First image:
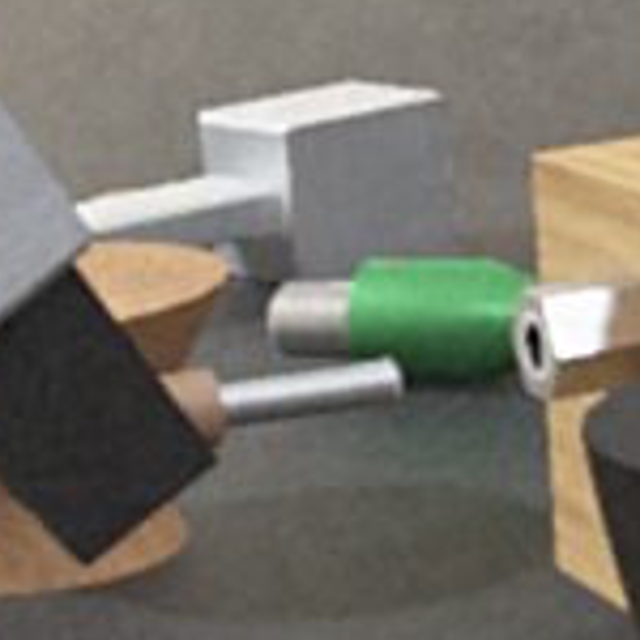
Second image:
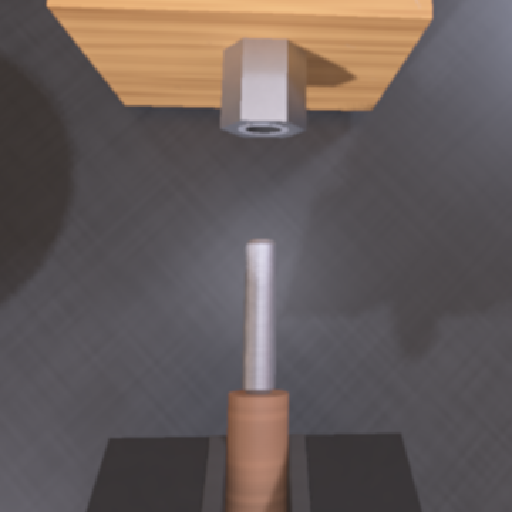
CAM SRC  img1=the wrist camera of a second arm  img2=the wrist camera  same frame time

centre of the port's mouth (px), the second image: (263,129)
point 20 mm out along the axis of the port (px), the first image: (335,380)
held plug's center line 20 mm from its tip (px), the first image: (191,411)
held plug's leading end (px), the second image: (261,239)
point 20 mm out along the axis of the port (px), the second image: (259,288)
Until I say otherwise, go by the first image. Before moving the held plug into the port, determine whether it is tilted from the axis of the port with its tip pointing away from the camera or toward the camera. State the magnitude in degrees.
away, 0.4°
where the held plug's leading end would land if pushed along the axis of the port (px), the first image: (536,357)
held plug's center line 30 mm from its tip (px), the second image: (256,506)
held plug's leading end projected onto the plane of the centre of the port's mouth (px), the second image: (264,131)
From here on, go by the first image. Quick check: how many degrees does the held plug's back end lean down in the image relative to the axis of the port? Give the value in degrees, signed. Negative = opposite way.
-1.3
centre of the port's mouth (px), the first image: (535,345)
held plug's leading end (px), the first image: (396,381)
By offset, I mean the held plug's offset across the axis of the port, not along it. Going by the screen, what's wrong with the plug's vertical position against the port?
It's low
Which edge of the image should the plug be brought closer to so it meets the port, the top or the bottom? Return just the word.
top
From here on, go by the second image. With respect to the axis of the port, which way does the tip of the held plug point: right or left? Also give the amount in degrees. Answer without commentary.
left, 0.1°
